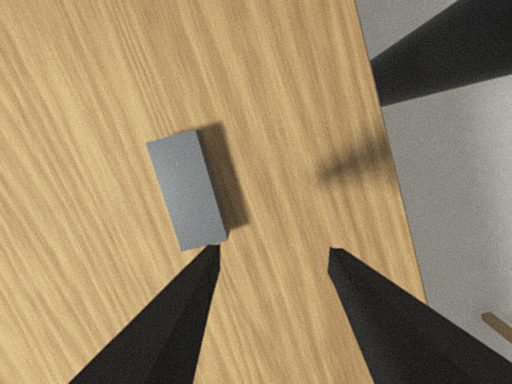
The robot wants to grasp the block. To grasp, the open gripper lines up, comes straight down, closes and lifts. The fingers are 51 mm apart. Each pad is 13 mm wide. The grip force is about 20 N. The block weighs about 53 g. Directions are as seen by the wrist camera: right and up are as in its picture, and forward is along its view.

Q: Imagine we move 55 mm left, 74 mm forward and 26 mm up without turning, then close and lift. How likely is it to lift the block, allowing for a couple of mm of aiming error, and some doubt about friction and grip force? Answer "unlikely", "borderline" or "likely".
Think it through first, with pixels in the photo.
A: Open fingertips: (159, 197) and (227, 199)
Their height above the table: 7 mm
Way in: clear.
The fingers overlap it by 15 mm from their tips.
Width at the pads: 39 mm
Once gripped, the pads press on it about 15° from head-on.
Weight: about 53 g
Center of mass: (191, 190), 8 mm horizontally from the middle of where it's gripped
The pads can hold that.
Answer: likely

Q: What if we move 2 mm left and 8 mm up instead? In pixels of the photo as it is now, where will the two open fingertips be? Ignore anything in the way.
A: (217, 239) and (325, 242)

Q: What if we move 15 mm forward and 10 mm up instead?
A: (224, 231) and (320, 234)
